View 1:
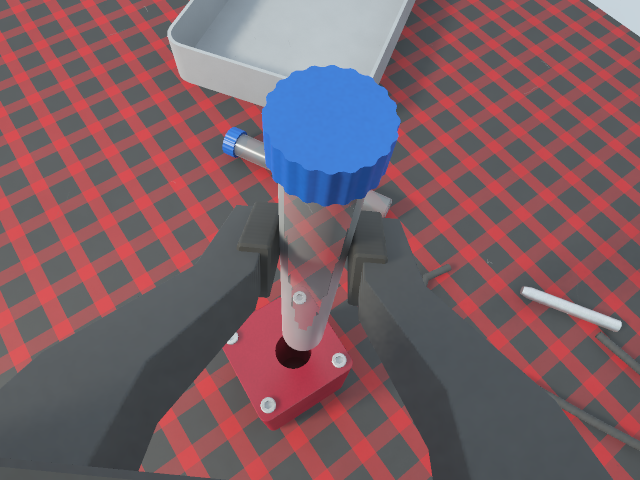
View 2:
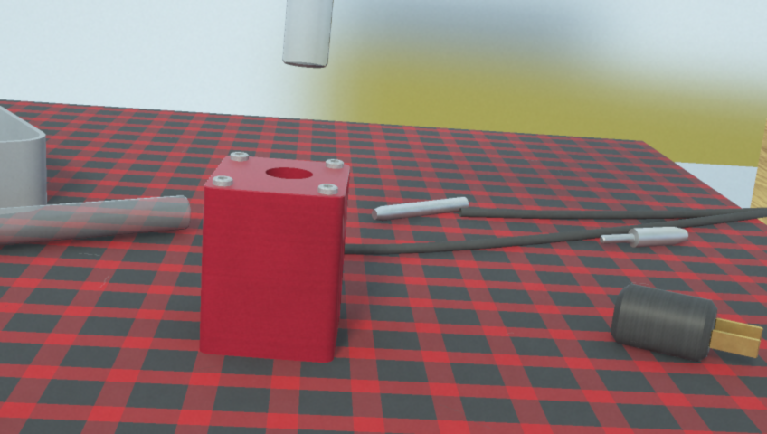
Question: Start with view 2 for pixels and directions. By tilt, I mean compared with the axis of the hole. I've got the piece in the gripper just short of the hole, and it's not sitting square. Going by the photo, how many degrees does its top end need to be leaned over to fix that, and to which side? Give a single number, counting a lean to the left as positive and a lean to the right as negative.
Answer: 2°

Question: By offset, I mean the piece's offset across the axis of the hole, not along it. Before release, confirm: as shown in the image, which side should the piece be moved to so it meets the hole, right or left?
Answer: Left

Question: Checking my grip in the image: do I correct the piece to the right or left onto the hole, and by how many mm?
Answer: Left, 3 mm

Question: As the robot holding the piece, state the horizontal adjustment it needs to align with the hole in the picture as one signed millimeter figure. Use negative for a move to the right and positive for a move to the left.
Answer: +3 mm

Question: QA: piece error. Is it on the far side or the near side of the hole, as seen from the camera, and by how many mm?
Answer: Far side, 3 mm

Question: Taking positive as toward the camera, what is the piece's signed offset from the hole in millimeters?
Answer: -3 mm
